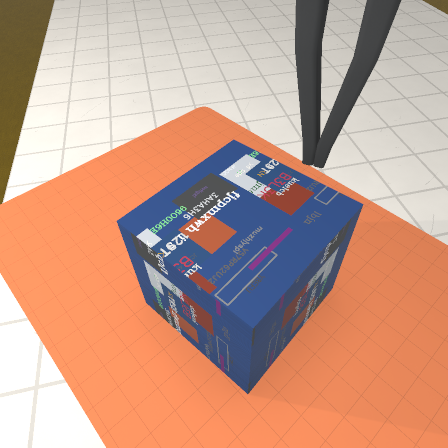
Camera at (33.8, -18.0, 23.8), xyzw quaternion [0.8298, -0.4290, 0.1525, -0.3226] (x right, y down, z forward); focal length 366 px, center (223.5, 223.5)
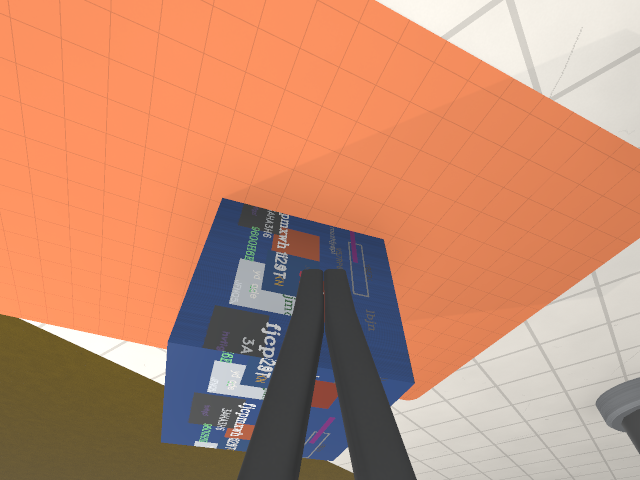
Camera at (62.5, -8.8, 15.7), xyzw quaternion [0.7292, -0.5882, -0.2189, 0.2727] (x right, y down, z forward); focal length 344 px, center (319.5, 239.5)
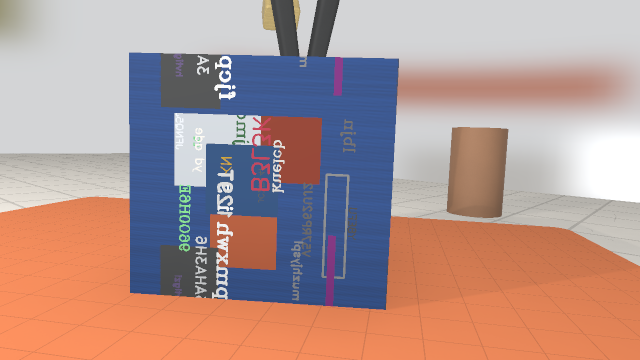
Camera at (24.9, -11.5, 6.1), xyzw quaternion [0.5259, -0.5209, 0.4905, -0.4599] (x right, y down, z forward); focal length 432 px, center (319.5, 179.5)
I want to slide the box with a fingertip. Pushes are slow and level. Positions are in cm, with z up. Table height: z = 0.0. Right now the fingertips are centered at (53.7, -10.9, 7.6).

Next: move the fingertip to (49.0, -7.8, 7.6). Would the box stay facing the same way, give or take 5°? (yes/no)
no

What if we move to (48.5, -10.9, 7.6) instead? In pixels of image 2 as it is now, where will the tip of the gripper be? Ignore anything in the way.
(298, 360)

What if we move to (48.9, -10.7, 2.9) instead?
(299, 275)

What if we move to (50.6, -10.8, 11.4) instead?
(301, 433)

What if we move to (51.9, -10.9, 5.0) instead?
(314, 265)
